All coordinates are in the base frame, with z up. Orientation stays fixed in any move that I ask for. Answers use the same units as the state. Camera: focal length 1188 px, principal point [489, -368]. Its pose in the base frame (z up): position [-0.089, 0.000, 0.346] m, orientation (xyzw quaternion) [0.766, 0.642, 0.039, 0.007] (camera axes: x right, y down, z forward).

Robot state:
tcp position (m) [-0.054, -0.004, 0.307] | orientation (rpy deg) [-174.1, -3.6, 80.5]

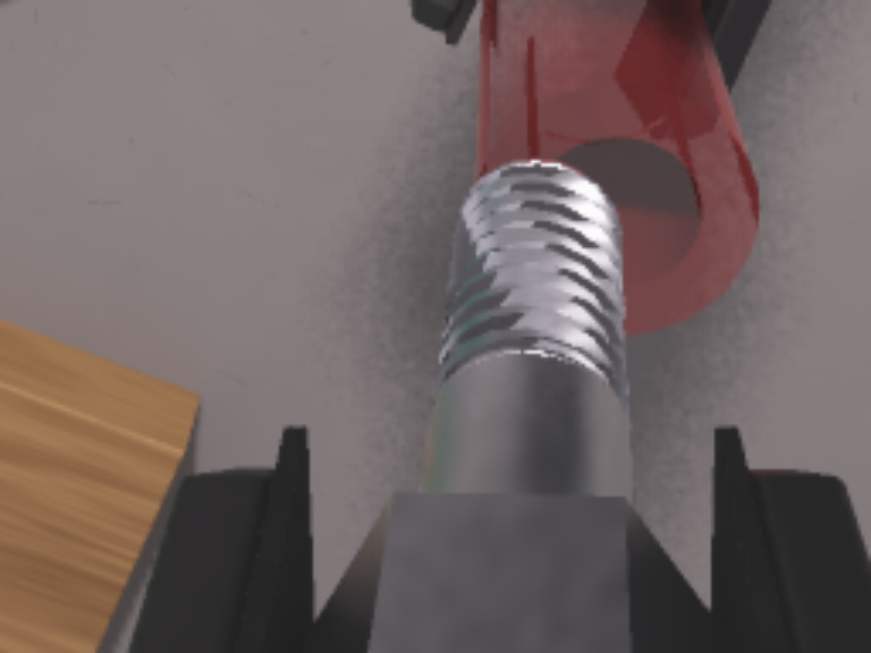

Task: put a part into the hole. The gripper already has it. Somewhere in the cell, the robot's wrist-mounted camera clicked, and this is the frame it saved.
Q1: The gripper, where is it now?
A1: [-0.054, -0.004, 0.307]

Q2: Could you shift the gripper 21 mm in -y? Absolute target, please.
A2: [-0.054, -0.025, 0.307]
